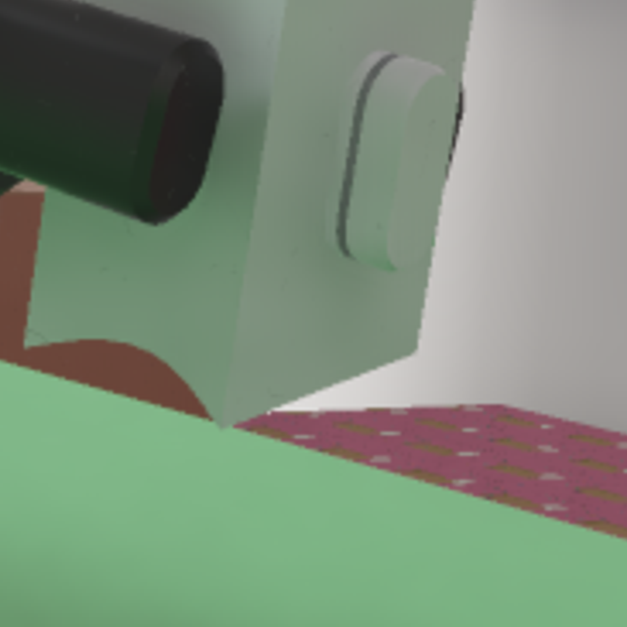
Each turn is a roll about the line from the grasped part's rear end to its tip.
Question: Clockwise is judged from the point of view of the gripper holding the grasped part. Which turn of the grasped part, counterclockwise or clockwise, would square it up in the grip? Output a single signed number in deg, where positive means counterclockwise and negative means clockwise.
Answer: +9.0
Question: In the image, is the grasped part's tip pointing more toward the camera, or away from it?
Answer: Toward
